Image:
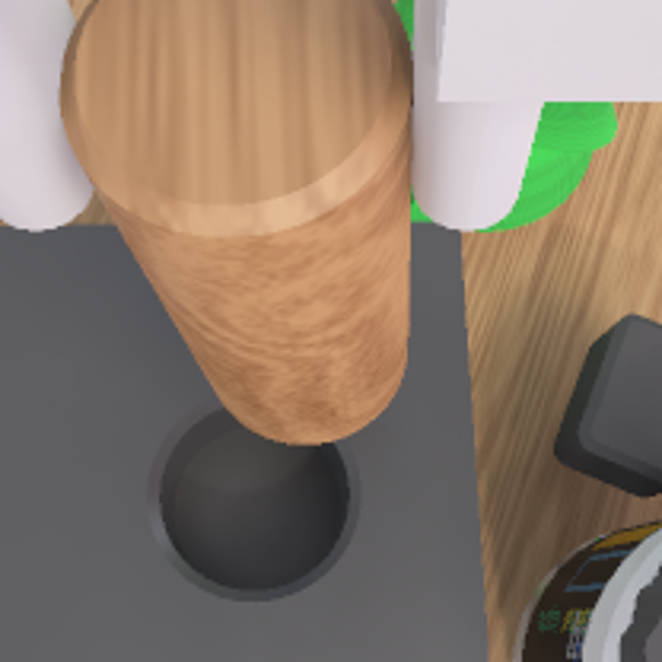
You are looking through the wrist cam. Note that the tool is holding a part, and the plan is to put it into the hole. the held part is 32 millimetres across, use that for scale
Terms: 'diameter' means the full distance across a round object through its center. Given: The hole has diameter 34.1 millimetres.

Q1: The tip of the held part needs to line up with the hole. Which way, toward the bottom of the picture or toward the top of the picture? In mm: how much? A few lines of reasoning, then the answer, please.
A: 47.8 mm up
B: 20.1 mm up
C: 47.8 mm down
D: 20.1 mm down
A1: Tip at (308, 350), hole at (255, 493)
Gap along the axis ≈ 25.5 mm
Pushed straight in, it lands at (304, 384)
Its miss has a component of 109.7 px toward the top of the picture
Scale that way ≈ 5.46 px/mm
Offset = 109.7 / 5.46 = 20.1 mm
Final answer: D
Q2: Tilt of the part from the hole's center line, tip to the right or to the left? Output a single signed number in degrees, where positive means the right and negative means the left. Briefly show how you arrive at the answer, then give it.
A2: Tip at (308, 350)
50 mm back along its center line: (270, 208)
If it were straight, that would be at (319, 242)
The difference has a component of 49.4 px to the left
At about 8.85 px/mm, that's 49.4 / 8.85 = 5.6 mm
Its tail end leans asin(5.6 / 50) = 6° that way, so its tip points to the right
Final answer: 6
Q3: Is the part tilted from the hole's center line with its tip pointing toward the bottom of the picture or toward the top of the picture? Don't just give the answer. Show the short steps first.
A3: Tip at (308, 350)
50 mm back along its center line: (270, 208)
If it were straight, that would be at (319, 242)
The difference has a component of 34.3 px toward the top of the picture
At about 8.33 px/mm, that's 34.3 / 8.33 = 4.1 mm
Its tail end leans asin(4.1 / 50) = 5° that way, so its tip points toward the bottom of the picture
Final answer: Down
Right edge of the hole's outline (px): (350, 494)
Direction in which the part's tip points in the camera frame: [0.02, 0.30, 0.96]
